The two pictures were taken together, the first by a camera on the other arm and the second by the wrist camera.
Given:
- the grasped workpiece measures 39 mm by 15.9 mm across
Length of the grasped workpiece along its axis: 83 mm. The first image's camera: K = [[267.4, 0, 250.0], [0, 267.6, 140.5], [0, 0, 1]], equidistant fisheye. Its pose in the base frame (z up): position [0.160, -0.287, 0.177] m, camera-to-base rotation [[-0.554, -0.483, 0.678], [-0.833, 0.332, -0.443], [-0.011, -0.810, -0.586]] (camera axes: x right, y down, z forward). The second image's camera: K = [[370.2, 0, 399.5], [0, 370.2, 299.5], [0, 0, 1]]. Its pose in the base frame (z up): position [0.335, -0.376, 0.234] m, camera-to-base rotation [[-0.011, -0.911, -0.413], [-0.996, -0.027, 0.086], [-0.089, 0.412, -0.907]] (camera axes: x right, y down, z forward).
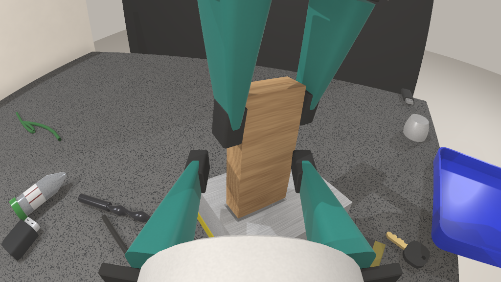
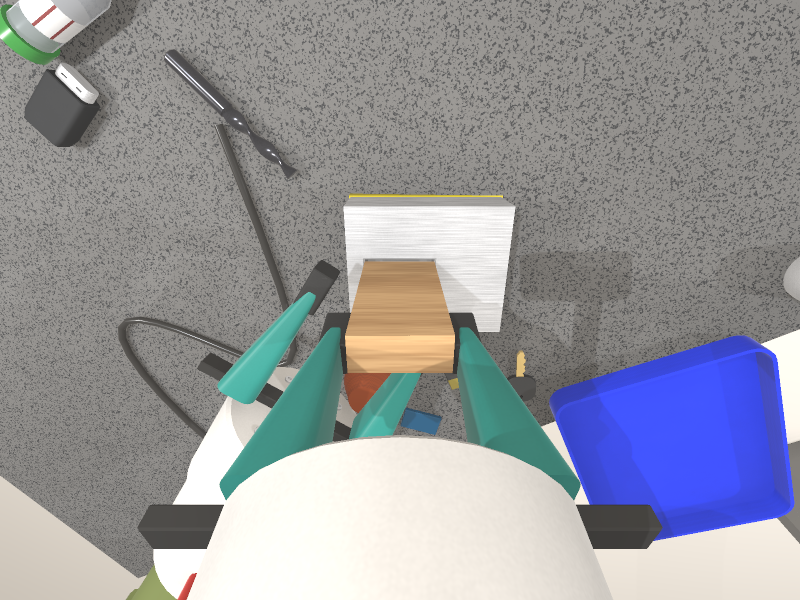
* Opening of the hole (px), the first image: (256, 202)
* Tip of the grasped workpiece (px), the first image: (256, 200)
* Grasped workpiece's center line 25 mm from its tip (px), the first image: (259, 172)
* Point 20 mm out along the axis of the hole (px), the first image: (258, 181)
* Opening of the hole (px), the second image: (399, 273)
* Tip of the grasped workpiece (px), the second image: (399, 274)
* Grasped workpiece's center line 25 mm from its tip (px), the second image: (399, 291)
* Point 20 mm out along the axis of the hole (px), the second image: (399, 286)
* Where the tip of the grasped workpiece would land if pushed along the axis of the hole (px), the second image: (399, 273)
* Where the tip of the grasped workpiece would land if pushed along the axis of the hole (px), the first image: (256, 202)
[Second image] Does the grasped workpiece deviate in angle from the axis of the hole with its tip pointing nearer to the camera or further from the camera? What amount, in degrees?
0°
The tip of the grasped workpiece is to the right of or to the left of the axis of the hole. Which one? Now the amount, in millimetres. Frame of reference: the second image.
0.0 mm
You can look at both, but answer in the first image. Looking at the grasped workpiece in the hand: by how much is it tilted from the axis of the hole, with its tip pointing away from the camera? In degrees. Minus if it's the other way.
0
